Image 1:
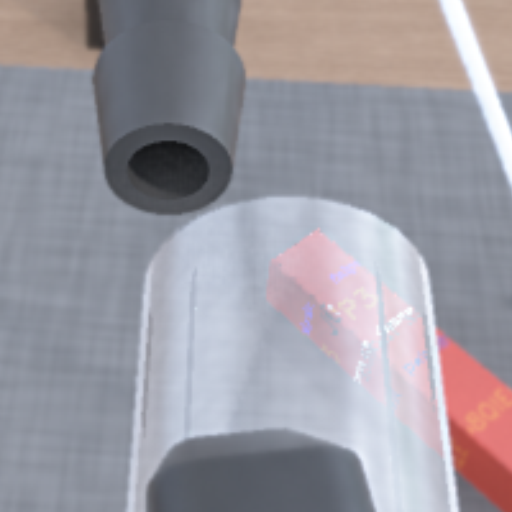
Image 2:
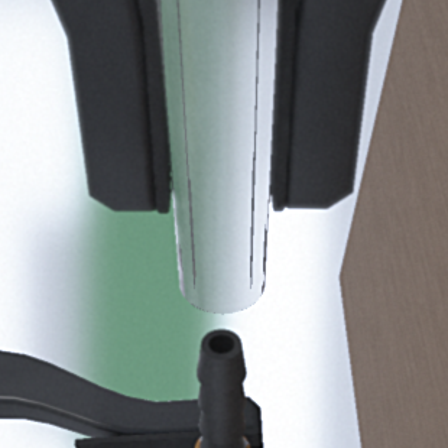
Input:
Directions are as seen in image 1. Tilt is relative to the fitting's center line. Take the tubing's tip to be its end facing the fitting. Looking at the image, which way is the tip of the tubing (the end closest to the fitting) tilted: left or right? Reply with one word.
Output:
right

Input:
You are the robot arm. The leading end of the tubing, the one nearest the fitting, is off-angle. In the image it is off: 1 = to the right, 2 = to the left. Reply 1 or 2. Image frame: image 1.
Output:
1

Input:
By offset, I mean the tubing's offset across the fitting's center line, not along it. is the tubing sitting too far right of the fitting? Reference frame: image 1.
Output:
yes

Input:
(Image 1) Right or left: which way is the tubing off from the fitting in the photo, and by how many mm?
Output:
Right, 5 mm
